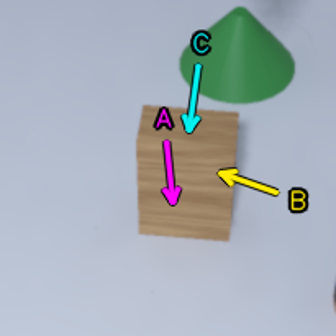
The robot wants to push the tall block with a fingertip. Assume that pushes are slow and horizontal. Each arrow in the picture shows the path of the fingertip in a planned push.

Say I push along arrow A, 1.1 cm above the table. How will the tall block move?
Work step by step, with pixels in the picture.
The push goes from [166, 142] to [172, 202].
In the picture, it goes mostly down.
The center of mass is at [187, 175]. Projected to the push's height, it's at [186, 205].
The push's line passes left of the center of mass.
Pushing down, left of the center of mass, turns it counterclockwise.
Answer: It slides, and turns counterclockwise by about 15° (seen from above).
